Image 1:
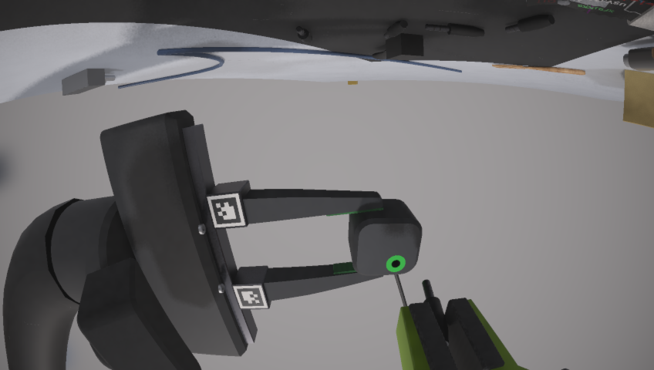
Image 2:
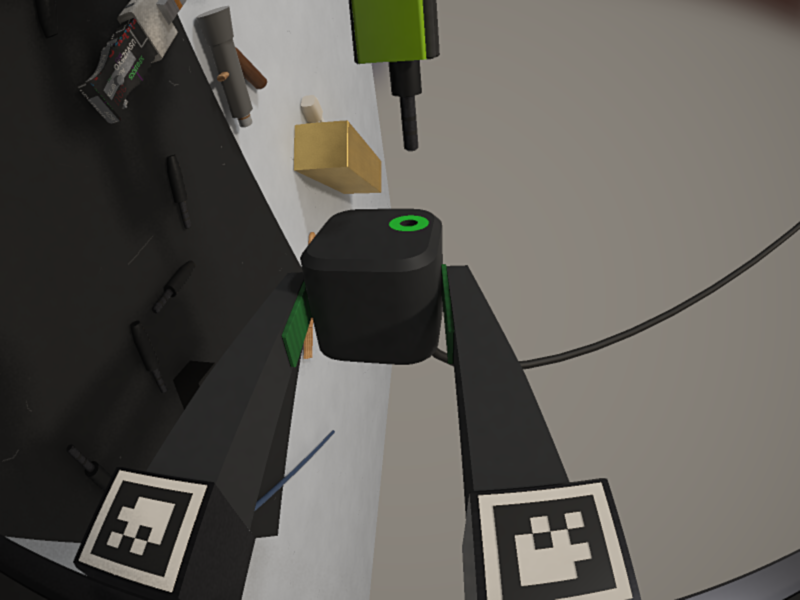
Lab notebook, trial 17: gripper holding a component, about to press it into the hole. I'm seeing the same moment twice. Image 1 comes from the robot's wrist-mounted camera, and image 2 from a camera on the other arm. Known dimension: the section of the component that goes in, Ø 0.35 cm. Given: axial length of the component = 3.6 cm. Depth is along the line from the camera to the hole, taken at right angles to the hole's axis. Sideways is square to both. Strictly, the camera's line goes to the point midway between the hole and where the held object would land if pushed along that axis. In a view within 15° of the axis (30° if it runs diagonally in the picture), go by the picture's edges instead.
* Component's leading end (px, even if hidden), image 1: [425, 282]
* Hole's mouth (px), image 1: [395, 263]
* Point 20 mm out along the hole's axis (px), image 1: [406, 290]
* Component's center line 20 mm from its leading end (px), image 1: [434, 313]
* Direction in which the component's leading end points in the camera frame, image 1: [0.13, -0.30, 0.95]
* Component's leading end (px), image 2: [411, 149]
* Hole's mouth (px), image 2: [408, 223]
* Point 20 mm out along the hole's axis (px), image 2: [403, 137]
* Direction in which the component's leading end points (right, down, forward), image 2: [0.08, 0.75, 0.66]
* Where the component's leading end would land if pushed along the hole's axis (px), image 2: [414, 208]
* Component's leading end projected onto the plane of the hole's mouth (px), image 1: [415, 262]
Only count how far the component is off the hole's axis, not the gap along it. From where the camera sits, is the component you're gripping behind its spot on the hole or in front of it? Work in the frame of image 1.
Behind
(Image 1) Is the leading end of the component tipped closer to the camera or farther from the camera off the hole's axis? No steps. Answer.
Farther
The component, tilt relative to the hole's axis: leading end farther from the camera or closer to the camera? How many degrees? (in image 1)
Farther, 4 deg
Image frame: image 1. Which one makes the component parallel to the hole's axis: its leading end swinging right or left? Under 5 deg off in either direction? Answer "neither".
Left
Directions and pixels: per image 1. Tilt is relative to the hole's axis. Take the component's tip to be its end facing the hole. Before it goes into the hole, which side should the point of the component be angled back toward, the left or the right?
It should be angled back toward the left.
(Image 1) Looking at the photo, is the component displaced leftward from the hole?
No
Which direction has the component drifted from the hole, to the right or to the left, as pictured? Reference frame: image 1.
It has drifted to the right.
